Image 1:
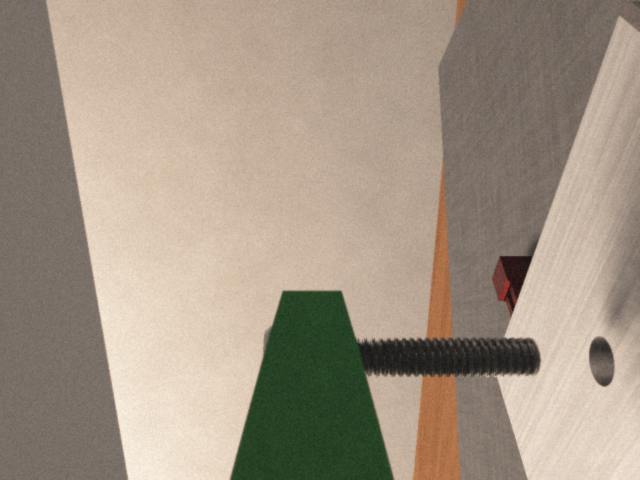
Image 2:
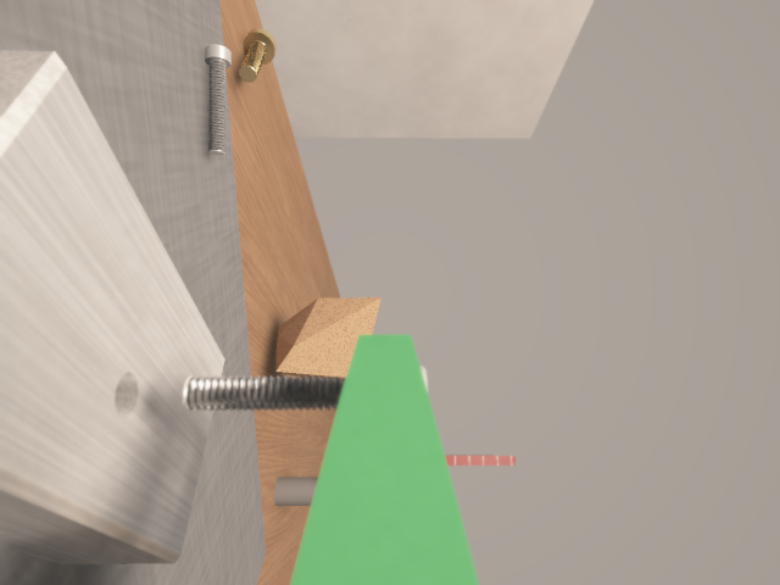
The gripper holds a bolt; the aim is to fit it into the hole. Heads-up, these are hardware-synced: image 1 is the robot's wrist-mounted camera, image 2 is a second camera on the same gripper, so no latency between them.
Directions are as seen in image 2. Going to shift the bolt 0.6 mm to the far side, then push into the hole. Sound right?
Not yet. That move goes the wrong way. Move the bolt 0.6 mm to the near side. Then guide it straight in.
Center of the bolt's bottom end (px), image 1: [533, 357]
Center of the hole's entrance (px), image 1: [601, 361]
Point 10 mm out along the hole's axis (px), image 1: [535, 361]
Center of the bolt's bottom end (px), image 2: [189, 393]
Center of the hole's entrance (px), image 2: [126, 394]
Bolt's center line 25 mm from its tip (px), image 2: [336, 393]
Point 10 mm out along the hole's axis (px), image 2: [186, 395]
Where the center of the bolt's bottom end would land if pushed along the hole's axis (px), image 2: [129, 393]
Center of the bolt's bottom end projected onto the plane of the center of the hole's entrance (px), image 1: [600, 356]
